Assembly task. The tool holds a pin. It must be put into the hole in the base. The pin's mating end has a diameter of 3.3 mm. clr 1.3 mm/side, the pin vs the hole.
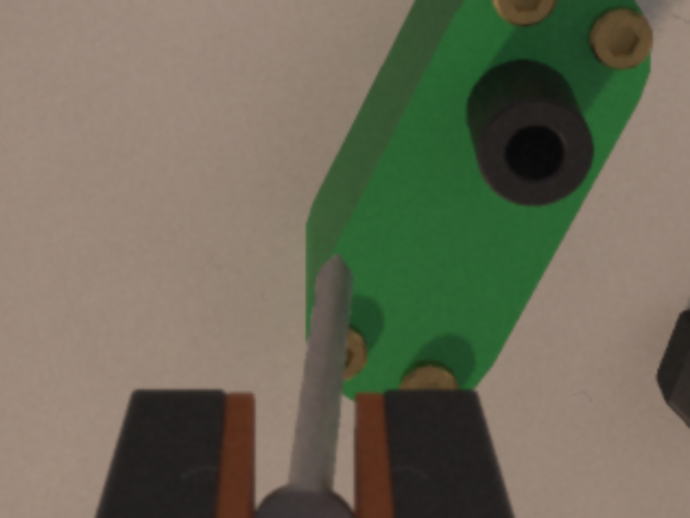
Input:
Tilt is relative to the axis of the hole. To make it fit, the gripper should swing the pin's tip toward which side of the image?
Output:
Left
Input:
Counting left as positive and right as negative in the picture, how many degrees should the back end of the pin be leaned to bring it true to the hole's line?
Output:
-4°
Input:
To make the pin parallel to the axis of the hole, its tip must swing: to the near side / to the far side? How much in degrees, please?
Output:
Near side, 1°
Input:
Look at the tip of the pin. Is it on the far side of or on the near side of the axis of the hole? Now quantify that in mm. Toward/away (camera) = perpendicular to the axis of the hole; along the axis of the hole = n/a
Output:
Far side, 0.1 mm
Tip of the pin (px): (337, 255)
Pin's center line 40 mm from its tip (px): (309, 490)
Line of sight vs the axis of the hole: 23°
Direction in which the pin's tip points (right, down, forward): [0.07, -0.27, 0.96]
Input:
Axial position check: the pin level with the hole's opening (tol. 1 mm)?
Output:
No
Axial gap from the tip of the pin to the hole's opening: 15.2 mm
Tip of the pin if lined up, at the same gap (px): (557, 214)
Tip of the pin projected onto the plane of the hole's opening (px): (335, 192)
